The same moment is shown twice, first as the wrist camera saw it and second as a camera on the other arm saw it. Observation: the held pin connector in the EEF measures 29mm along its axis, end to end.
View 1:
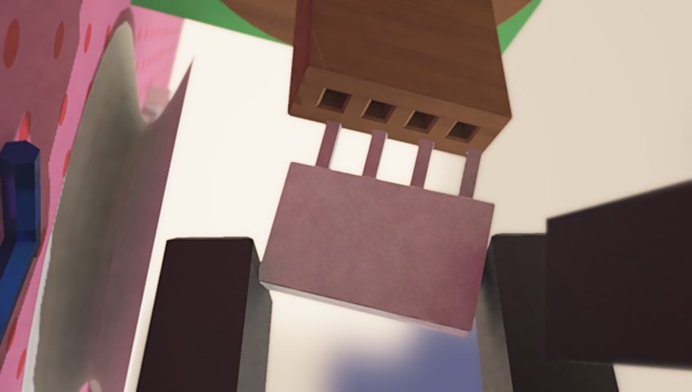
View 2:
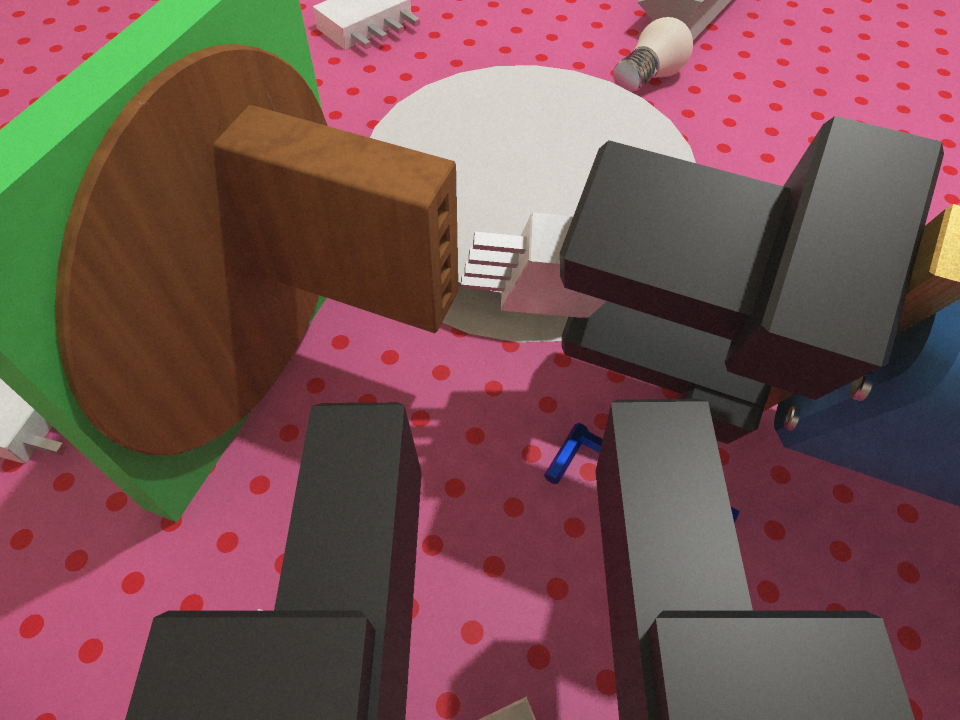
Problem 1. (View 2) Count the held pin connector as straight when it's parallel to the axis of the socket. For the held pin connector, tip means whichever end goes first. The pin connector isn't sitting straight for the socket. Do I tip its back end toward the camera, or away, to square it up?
Toward

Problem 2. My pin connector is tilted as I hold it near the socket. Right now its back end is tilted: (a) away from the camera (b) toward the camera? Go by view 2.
a

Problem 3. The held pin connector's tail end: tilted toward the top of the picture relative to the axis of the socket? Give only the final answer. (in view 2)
Yes

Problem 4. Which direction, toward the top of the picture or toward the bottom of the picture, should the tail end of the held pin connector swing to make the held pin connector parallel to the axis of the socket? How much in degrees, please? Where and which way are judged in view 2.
Down, 11 deg

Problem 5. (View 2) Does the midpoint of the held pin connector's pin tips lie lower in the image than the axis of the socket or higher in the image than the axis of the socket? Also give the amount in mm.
0.0 mm

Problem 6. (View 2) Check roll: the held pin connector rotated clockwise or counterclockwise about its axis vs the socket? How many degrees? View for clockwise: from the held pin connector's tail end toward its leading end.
Counterclockwise, 21 deg
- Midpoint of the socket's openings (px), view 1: (399, 117)
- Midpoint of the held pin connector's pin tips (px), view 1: (403, 137)
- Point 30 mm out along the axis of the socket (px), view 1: (406, 272)
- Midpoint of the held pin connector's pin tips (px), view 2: (467, 262)
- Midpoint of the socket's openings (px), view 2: (445, 255)
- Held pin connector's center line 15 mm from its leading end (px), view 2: (542, 269)
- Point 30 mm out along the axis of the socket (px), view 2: (590, 300)
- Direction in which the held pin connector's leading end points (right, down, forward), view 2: [-0.99, -0.08, -0.11]
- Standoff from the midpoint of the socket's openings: 4.8 mm
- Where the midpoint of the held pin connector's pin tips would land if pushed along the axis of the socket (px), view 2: (444, 255)
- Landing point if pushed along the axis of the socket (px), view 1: (402, 116)

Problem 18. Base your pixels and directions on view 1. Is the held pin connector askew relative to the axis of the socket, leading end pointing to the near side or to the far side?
Near side

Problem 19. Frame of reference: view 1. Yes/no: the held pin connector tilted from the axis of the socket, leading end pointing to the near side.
Yes
